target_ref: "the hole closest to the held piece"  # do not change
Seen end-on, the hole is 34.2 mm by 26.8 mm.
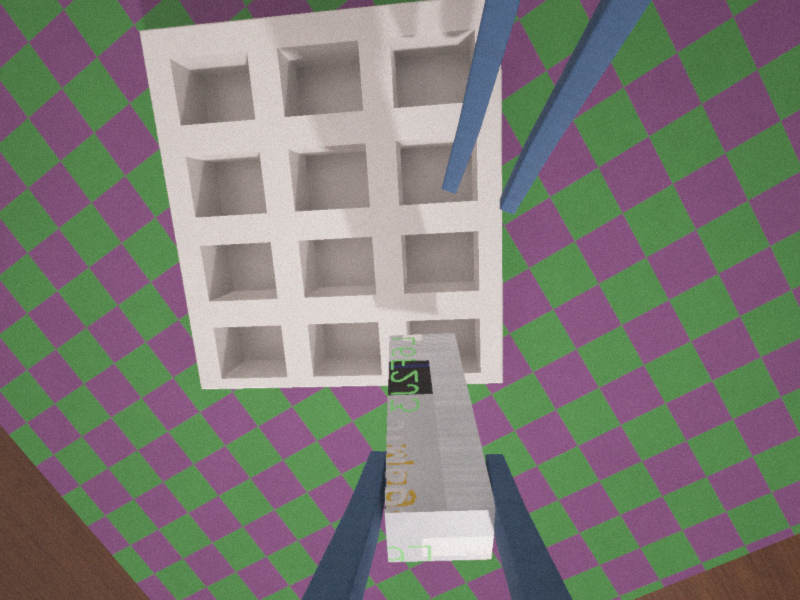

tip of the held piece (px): [422, 354]
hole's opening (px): [443, 347]
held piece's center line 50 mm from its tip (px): [430, 442]
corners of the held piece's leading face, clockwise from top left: [389, 335], [454, 333], [453, 371], [391, 373]
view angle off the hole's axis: 19°
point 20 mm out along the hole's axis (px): [444, 362]
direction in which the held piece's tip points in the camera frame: [-0.01, -0.46, 0.89]
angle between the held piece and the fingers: 15°
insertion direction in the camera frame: [0.08, -0.22, 0.97]
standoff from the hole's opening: 17 mm
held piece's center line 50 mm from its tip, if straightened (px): [417, 409]
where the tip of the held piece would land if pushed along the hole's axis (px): [423, 341]

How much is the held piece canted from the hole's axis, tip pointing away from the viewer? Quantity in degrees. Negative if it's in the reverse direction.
-14

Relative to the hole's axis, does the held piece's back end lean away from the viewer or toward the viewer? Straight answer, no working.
away

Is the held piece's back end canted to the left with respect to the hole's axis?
no

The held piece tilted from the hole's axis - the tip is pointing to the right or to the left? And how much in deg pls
left, 5°

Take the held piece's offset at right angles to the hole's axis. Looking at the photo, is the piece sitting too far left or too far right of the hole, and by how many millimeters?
Too far left, 10 mm

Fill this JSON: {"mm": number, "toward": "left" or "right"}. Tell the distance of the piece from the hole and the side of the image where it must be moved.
{"mm": 10, "toward": "right"}

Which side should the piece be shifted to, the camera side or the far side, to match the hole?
The far side, 2 mm.

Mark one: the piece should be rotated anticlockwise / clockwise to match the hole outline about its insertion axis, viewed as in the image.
anticlockwise

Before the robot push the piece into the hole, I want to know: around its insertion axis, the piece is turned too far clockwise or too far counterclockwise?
Too far clockwise
